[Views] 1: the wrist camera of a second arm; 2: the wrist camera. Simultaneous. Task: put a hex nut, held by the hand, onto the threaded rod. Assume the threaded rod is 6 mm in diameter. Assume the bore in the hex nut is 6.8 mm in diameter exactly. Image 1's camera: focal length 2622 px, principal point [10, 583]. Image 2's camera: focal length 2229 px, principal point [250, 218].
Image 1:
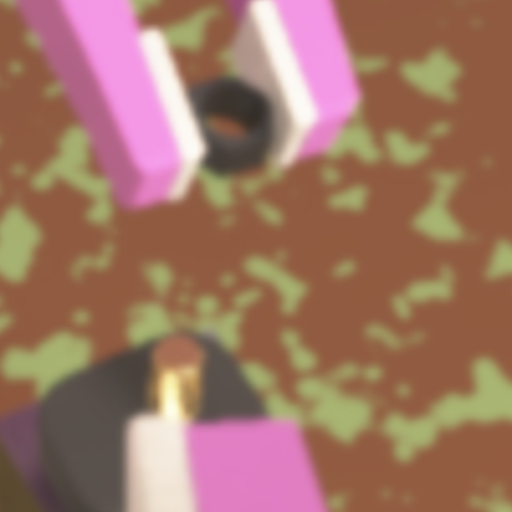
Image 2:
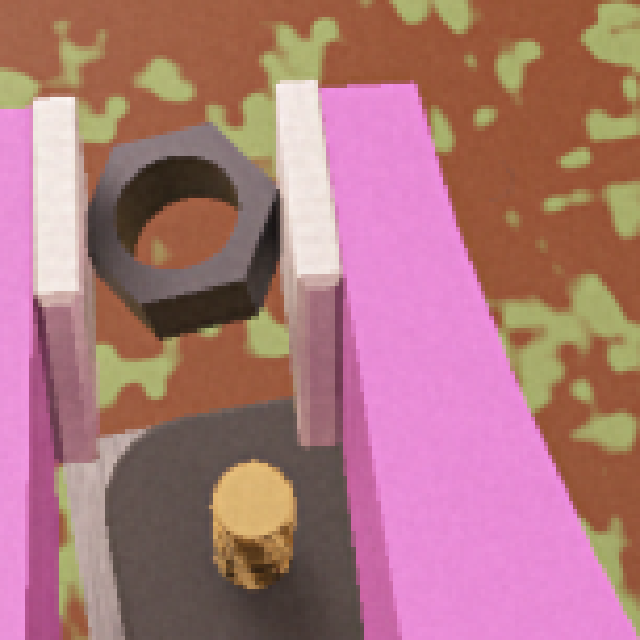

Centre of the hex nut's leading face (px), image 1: [220, 142]
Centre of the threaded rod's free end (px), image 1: [178, 353]
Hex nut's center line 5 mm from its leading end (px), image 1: [230, 112]
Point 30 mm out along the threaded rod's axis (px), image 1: [189, 205]
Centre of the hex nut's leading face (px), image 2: [195, 253]
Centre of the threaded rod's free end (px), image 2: [253, 499]
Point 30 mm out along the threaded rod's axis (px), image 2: [252, 327]
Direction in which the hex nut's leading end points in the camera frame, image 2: [0.17, 0.44, 0.88]
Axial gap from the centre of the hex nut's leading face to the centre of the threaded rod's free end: 40.1 mm
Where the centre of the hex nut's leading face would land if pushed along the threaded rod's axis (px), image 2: [209, 500]
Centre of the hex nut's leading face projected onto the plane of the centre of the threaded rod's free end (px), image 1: [202, 347]
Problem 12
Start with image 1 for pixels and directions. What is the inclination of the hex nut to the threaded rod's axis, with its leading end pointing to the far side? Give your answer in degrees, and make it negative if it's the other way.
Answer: -4
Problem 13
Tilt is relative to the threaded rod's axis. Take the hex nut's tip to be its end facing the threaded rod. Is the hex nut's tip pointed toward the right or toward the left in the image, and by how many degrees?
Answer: Toward the left, 9°
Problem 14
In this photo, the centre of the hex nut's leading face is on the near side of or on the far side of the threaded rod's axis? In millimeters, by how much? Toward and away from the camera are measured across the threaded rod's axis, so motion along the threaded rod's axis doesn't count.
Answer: Far side, 1.2 mm
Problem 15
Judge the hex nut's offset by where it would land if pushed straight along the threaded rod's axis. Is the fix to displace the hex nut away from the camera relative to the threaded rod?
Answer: No
